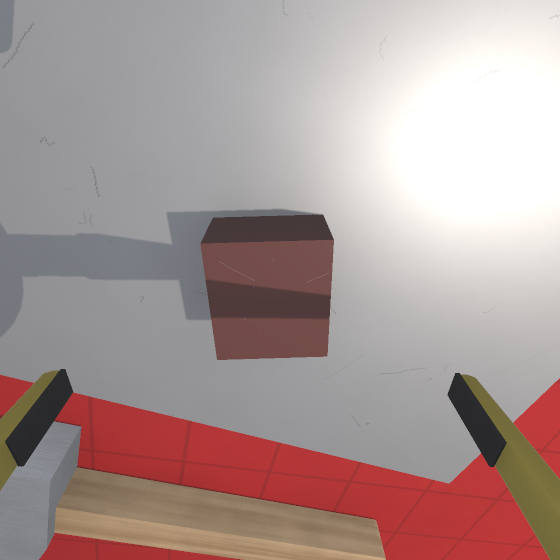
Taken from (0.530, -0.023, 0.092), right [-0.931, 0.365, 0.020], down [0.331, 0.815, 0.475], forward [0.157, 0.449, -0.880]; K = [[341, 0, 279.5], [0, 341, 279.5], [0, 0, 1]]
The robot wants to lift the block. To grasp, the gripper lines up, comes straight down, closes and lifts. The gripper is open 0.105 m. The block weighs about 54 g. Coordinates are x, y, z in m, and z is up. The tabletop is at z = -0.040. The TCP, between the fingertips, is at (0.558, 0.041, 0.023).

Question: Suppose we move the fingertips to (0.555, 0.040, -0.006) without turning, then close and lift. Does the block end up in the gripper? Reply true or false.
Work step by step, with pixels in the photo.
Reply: Open fingertips: (119, 314) and (422, 319)
Their height above the table: 0.034 m
Way in: clear.
Between the pads: nothing. They close 0.007 m short of it.
Answer: false

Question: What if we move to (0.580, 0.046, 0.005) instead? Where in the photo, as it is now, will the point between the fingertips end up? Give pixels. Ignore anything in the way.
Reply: (211, 373)

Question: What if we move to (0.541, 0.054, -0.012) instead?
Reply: (322, 324)

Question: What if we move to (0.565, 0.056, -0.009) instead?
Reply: (263, 352)
